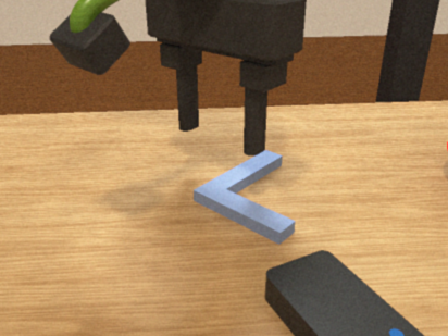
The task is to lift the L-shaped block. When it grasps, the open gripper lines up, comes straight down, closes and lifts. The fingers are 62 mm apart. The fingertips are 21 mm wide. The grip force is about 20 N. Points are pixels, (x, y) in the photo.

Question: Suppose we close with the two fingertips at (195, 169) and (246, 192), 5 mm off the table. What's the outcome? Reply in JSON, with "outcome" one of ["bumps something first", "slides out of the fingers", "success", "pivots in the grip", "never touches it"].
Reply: {"outcome": "success"}
